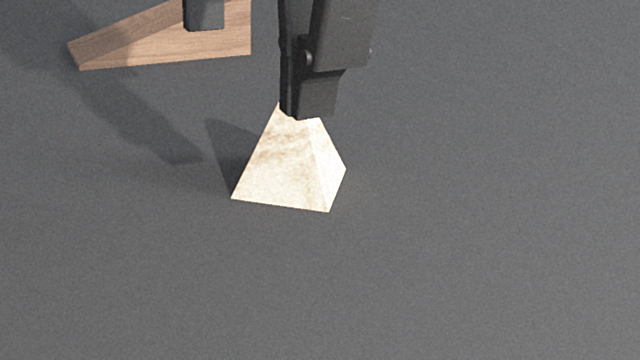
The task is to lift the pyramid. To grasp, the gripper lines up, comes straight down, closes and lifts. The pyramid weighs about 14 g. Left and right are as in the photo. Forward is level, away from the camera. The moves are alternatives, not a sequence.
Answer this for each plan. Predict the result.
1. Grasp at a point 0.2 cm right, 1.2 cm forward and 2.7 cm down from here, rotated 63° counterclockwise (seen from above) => It's held firmly, and lifts cleanly.
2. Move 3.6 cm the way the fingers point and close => It slips out as the fingers close.
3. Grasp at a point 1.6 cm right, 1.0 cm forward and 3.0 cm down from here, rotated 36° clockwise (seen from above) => It's held firmly, and lifts cleanly.
